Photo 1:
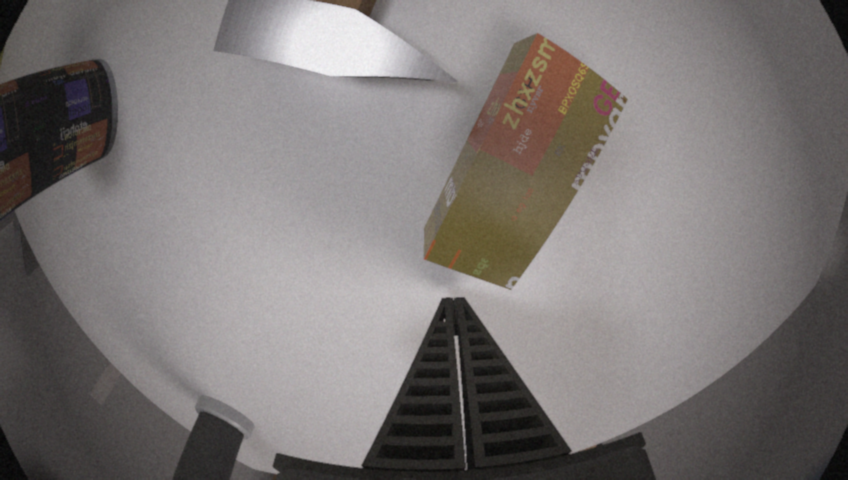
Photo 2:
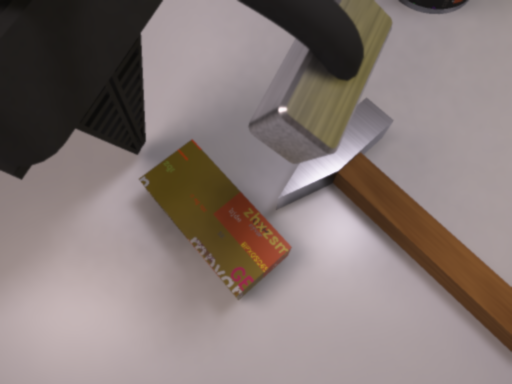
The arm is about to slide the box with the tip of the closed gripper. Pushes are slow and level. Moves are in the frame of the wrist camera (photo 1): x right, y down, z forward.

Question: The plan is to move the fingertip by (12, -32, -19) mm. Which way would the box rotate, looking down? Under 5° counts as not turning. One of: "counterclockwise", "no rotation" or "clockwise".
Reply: no rotation

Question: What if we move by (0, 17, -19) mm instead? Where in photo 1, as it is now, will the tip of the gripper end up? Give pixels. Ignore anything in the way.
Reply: (456, 347)

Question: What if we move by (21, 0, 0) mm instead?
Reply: (493, 302)

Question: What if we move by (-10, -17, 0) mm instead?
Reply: (434, 270)
